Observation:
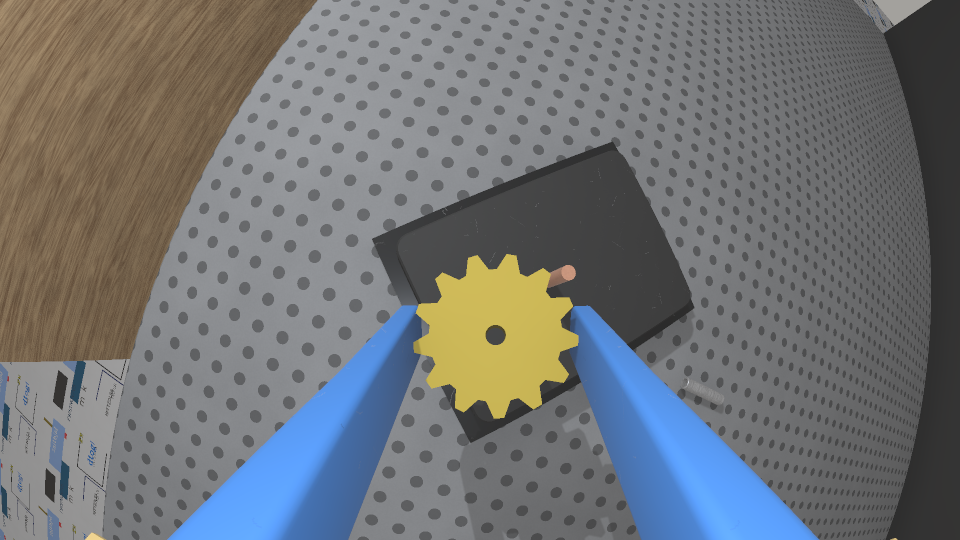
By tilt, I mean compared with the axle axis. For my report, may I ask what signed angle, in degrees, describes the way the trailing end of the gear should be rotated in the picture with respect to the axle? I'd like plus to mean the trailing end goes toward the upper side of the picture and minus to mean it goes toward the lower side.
-5°
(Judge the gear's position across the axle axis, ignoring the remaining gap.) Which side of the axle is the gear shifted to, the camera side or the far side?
The camera side, 35.3 mm.
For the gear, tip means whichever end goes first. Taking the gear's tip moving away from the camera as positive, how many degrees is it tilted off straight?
11°
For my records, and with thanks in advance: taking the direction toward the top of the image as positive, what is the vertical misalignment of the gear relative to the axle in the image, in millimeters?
-14.9 mm
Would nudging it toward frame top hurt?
No
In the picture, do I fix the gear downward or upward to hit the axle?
Fix it upward in the picture.
